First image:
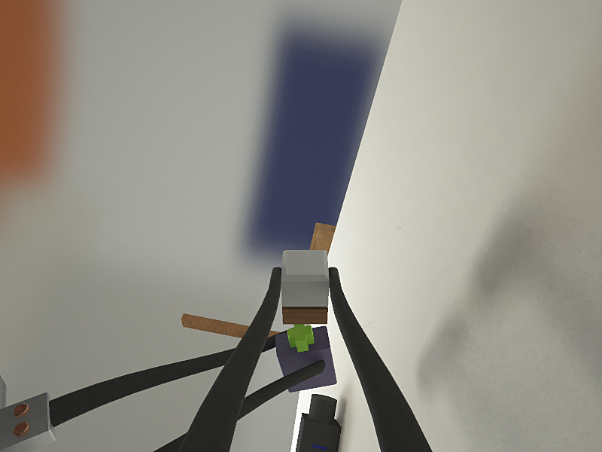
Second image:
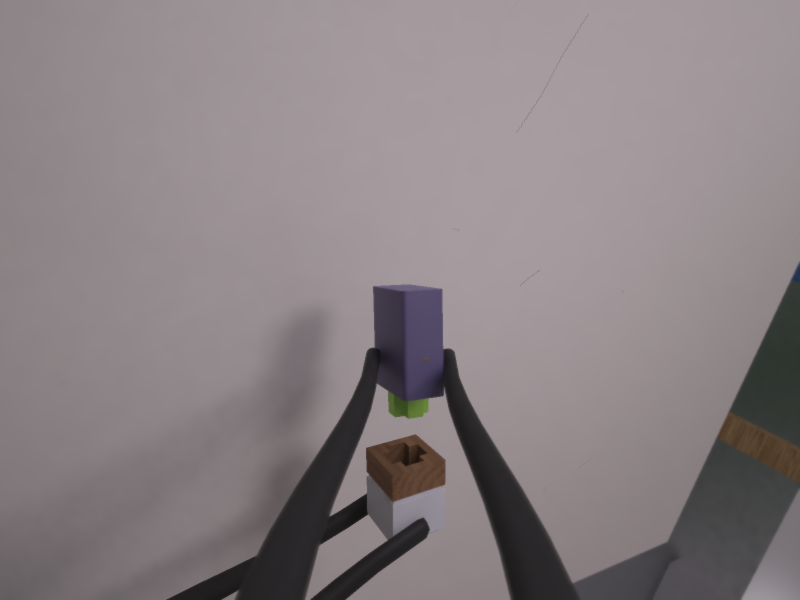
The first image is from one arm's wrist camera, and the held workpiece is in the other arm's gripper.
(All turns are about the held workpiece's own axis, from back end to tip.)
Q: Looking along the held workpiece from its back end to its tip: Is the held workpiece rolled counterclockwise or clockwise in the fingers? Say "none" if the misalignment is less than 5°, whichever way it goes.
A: Counterclockwise
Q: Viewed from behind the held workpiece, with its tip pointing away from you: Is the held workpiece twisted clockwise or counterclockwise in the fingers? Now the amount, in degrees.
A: Counterclockwise, 23.5°
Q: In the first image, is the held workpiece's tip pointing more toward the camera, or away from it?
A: Toward
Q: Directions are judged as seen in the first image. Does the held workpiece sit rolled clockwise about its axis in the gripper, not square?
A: Yes
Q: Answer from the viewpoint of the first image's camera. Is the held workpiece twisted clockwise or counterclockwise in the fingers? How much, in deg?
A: Clockwise, 23.5°
